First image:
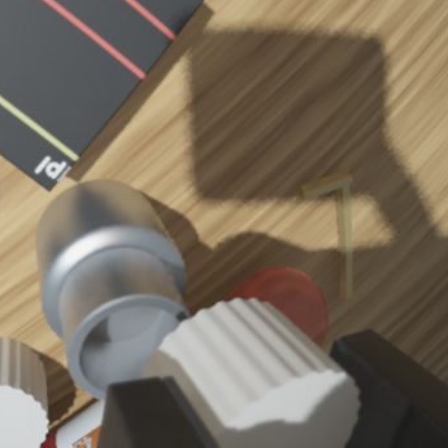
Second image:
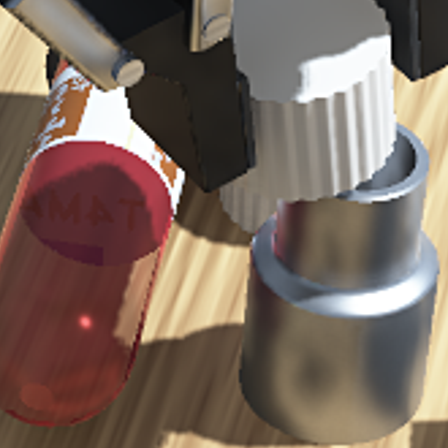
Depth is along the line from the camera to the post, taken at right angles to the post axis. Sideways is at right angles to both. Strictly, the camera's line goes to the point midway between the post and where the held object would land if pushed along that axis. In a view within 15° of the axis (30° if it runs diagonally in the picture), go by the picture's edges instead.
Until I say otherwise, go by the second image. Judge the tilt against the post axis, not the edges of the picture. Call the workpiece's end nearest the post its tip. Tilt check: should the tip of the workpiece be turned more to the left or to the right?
left
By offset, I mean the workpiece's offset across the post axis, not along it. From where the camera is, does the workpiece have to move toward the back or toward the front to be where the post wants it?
back
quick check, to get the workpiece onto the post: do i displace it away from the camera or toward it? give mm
away from the camera, 8.9 mm
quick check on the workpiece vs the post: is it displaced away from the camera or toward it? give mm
toward the camera, 8.9 mm
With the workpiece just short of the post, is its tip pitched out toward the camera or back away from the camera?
Back away from the camera
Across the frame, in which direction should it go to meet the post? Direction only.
right
